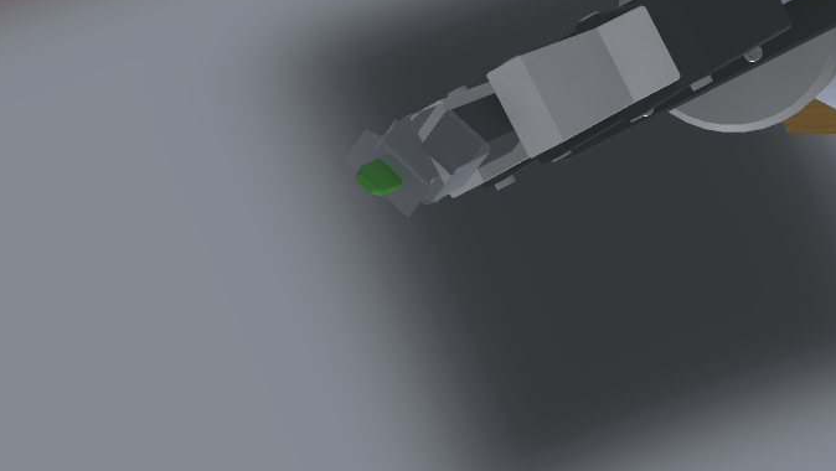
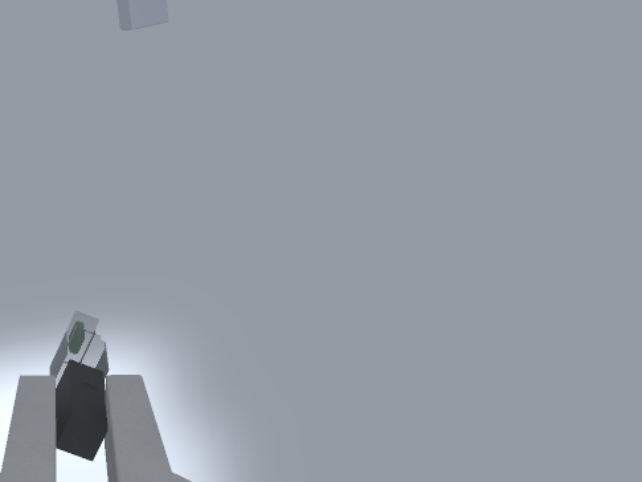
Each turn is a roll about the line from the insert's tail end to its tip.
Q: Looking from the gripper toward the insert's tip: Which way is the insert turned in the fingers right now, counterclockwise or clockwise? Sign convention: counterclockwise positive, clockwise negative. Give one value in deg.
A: -23
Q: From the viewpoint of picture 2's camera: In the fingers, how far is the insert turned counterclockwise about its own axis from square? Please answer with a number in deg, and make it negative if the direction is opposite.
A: -23
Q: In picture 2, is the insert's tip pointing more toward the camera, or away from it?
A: Away
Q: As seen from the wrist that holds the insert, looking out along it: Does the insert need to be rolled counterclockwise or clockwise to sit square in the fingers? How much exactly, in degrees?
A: Counterclockwise, 23°
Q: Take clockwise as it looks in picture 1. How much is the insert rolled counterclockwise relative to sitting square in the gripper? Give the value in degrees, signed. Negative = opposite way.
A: 23
